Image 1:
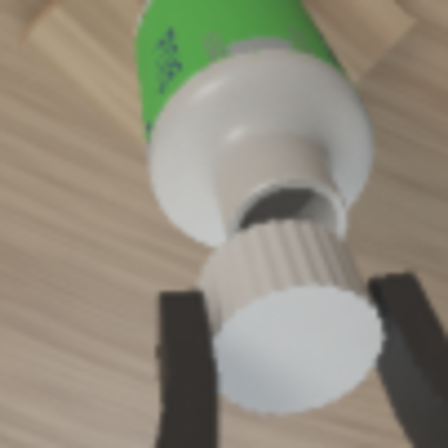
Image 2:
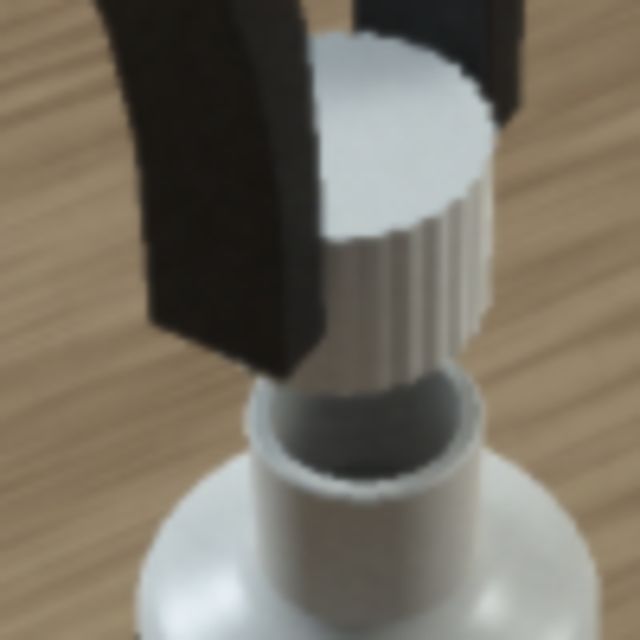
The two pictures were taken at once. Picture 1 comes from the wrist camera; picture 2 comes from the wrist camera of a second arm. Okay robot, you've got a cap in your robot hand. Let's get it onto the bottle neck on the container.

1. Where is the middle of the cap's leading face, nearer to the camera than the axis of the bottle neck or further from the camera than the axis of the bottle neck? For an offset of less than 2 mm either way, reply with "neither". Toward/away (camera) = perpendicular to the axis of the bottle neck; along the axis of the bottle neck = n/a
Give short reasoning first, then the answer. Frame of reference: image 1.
Image 1: leading end at (276, 284), bottle neck at (288, 229)
Image 2: leading end at (340, 289), bottle neck at (365, 410)
Let g be the gap along the axis, d the offset away from image 1's camera, and s the offset to the right in image 1
s ≈ -3.9 mm
In image 1 it looks 6.9 mm out along the axis: 0.57 g + 0.82 d + 0.02 s = 6.9
In image 2 it looks -1.7 mm across the axis (right is positive): -0.97 d - 0.24 s = -1.7
Solving: g = 8.3 mm, d = 2.7 mm
Answer: further

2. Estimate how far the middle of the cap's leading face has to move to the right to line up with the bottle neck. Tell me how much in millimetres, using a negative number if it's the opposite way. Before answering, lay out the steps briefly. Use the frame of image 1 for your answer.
Leading end at (276, 284), bottle neck at (288, 229)
Gap along the axis ≈ 8.4 mm
Pushed straight on, it lands at (266, 252)
Its miss has a component of 27.5 px to the left
Scale that way ≈ 7.09 px/mm
Offset = 27.5 / 7.09 = 3.9 mm
Answer: 3.9
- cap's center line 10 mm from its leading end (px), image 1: (289, 328)
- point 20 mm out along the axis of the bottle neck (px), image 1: (316, 311)
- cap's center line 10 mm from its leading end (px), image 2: (338, 188)
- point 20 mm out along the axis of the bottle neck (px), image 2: (362, 213)
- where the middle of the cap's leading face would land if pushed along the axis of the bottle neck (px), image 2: (342, 368)
